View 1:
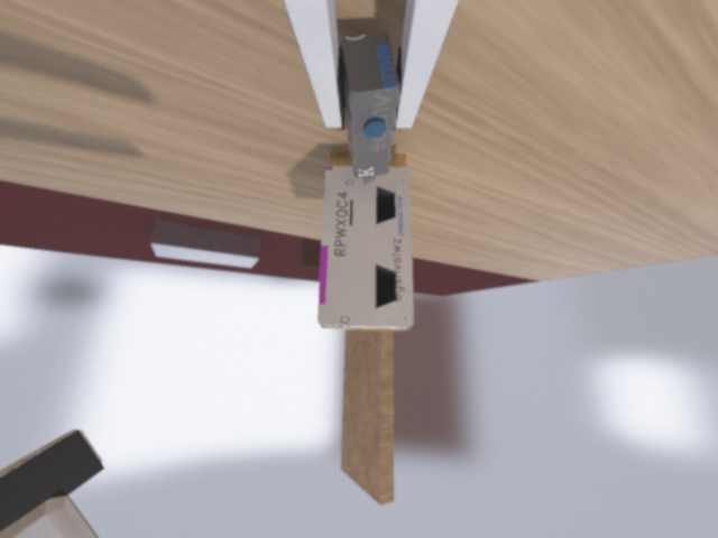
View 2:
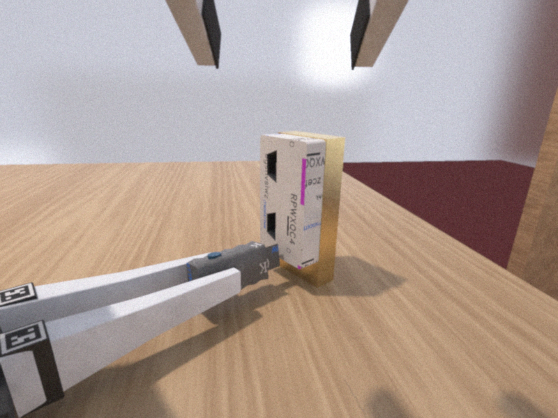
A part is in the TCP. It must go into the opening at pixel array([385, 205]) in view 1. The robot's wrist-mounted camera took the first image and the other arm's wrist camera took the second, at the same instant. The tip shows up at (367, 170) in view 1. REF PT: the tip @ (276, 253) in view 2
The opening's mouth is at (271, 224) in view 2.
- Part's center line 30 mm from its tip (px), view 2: (244, 265)
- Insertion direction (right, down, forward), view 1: [0.01, 0.26, 0.97]
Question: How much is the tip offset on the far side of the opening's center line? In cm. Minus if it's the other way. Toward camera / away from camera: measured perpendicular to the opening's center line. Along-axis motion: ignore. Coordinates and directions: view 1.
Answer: 1.95
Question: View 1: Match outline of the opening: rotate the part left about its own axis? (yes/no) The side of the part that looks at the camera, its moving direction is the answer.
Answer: Yes
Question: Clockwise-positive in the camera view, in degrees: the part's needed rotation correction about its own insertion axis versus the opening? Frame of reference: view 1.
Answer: 10°
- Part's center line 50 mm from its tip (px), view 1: (368, 104)
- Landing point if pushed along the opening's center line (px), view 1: (367, 173)
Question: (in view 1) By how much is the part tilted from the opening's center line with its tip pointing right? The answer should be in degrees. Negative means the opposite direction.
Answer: 0
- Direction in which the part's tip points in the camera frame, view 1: [0.01, 0.26, 0.97]
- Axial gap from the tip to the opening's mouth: 0.32 cm
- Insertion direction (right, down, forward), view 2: [0.77, -0.21, 0.61]
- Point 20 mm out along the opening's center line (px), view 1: (388, 187)
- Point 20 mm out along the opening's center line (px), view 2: (250, 230)
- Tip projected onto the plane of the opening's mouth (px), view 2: (279, 252)
